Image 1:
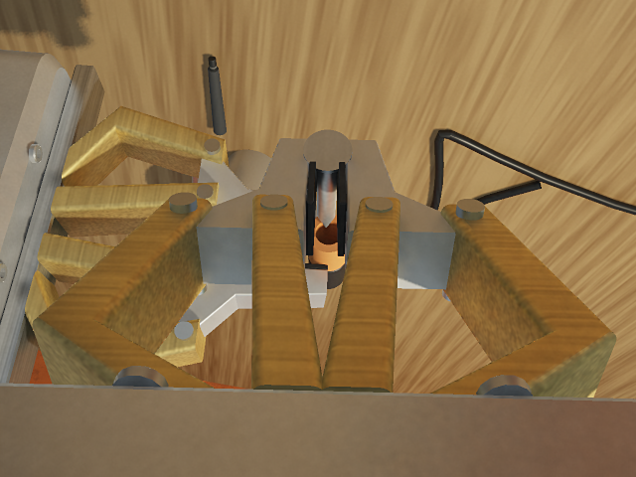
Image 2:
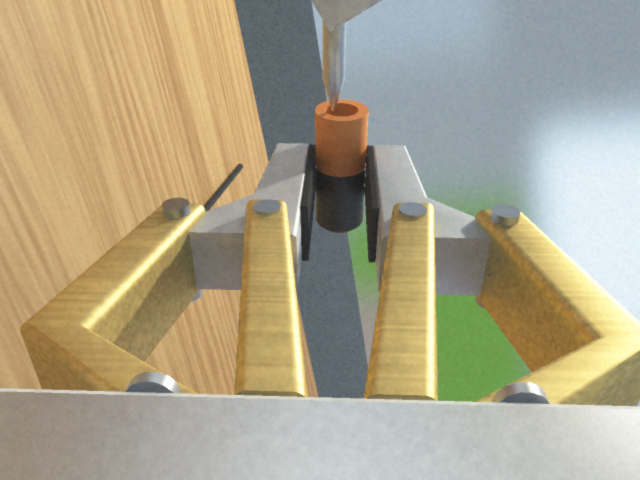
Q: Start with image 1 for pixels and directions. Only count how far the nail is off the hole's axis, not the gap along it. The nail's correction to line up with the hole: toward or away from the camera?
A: Toward
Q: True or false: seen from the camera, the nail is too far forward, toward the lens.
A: False
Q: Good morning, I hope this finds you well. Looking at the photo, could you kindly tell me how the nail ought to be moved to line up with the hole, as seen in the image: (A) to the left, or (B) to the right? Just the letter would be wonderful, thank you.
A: B
